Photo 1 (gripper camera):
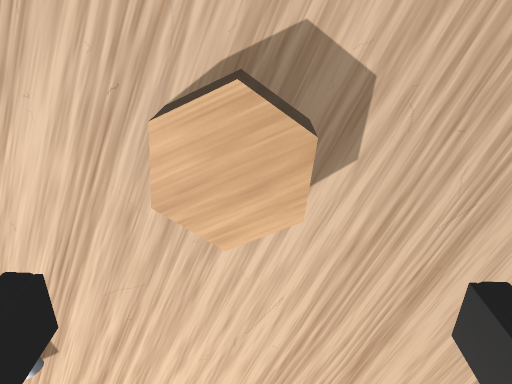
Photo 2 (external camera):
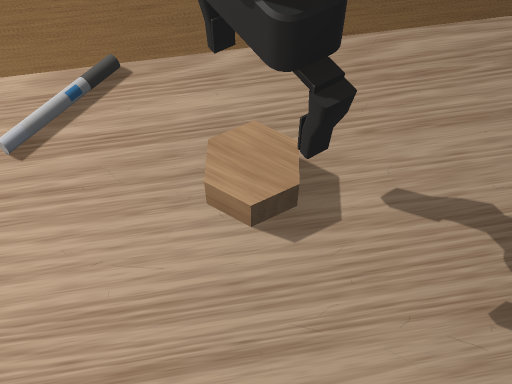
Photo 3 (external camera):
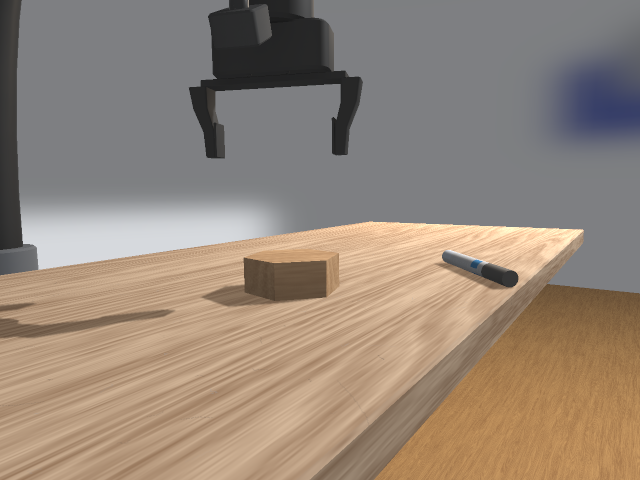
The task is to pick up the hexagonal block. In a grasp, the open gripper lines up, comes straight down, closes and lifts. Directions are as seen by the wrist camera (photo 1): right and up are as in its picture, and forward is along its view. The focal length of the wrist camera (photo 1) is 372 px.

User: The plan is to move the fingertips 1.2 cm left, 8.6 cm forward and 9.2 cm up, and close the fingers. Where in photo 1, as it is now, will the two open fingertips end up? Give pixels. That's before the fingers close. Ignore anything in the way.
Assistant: (123, 62) and (338, 66)

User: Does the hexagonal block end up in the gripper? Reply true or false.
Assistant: false
